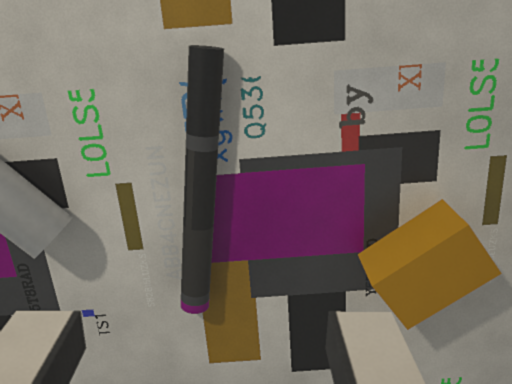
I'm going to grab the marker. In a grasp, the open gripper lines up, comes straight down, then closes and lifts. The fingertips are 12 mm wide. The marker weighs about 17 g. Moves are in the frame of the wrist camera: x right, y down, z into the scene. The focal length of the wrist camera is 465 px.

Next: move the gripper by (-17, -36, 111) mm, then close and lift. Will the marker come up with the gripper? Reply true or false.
false

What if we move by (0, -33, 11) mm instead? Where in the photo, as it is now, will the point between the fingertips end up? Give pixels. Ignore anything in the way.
(210, 200)

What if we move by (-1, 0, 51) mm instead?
(218, 287)

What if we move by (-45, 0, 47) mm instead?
(95, 290)

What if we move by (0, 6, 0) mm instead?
(206, 353)

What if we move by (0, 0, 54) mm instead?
(221, 286)

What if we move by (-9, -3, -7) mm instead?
(166, 324)

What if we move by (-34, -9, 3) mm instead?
(76, 290)

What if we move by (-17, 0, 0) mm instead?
(139, 329)
